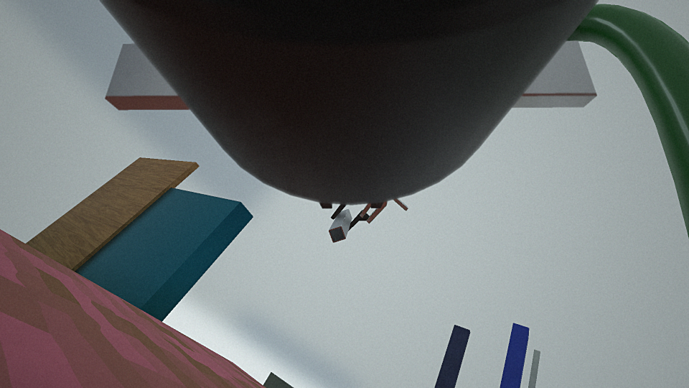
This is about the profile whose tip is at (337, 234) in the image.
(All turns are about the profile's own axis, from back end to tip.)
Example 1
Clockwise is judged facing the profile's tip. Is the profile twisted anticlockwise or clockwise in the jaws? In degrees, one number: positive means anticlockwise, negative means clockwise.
-30

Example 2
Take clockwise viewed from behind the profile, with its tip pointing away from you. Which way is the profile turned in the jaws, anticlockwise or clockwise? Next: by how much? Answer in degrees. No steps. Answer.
30° anticlockwise
